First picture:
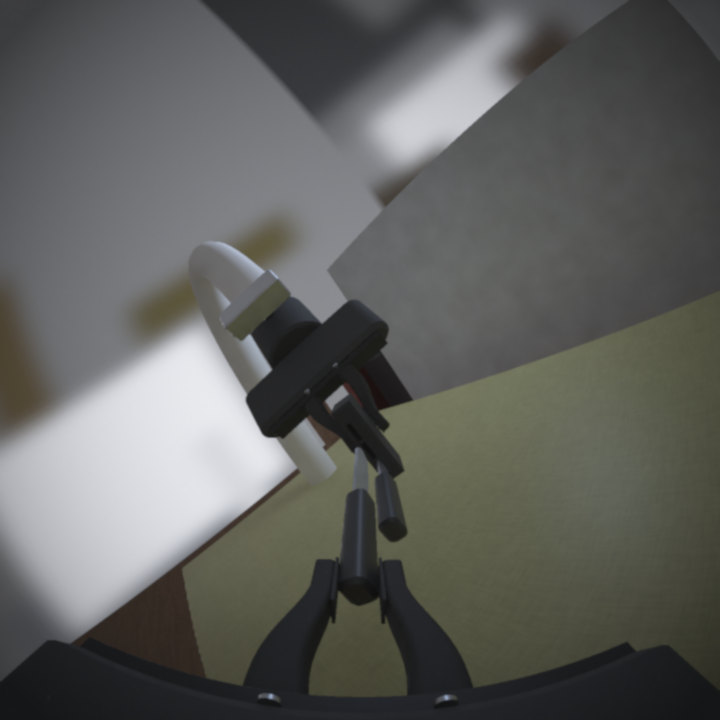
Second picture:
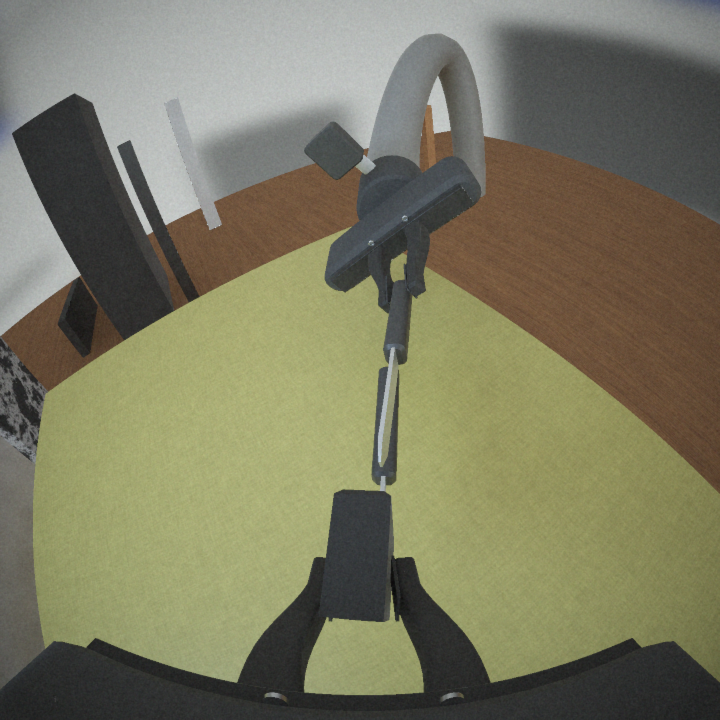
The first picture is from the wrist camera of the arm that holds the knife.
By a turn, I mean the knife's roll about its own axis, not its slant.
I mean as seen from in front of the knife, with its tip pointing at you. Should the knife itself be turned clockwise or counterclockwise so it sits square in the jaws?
Counterclockwise
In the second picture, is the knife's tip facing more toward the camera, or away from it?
Toward
